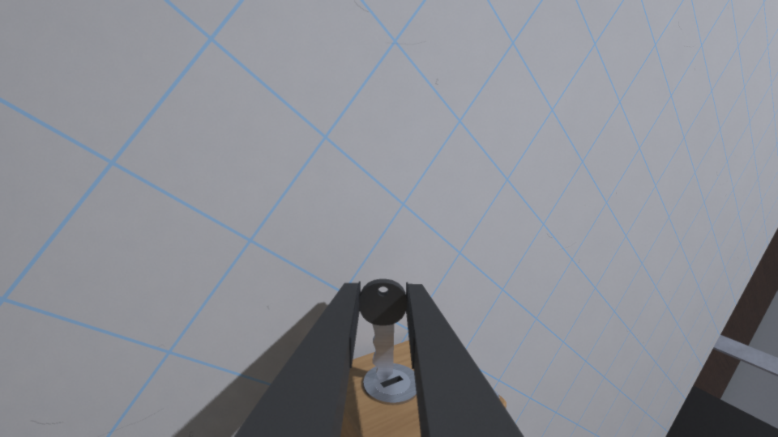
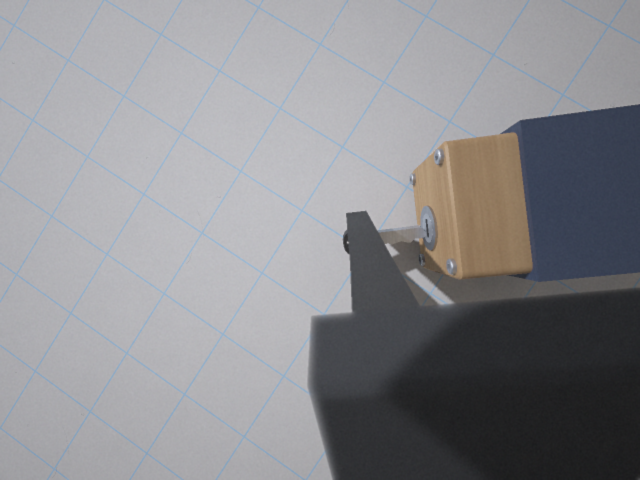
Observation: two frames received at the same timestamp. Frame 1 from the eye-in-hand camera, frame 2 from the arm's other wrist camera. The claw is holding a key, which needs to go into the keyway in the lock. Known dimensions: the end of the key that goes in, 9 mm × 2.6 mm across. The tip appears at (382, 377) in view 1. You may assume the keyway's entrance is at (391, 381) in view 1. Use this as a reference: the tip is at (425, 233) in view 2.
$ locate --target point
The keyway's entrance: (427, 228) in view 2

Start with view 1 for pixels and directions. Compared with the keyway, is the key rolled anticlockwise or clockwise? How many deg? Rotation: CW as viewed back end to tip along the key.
Clockwise, 31°
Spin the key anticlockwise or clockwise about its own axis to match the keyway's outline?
Anticlockwise
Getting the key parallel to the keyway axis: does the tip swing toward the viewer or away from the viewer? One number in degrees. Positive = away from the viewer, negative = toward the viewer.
0
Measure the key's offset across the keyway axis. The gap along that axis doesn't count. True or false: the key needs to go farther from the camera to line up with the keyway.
False
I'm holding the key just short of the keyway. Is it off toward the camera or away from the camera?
It's off away from the camera.
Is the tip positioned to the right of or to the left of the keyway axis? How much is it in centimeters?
Left, 0.41 cm
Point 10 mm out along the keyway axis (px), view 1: (392, 360)
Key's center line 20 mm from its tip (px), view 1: (382, 334)
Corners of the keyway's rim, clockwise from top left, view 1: (379, 383), (399, 375), (403, 379), (383, 387)
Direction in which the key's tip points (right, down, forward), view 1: [-0.02, 0.96, 0.27]
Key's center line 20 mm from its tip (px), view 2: (386, 237)
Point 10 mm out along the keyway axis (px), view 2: (407, 230)
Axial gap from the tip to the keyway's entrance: 0.02 cm
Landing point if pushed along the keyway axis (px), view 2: (425, 233)
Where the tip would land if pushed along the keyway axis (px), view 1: (382, 377)
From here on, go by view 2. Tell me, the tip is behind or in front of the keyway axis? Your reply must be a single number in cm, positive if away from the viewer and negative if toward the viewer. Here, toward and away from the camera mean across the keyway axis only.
0.39
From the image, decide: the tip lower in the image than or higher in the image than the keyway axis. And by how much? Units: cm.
Lower, 0.24 cm
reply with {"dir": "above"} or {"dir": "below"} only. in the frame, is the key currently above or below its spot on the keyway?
{"dir": "below"}
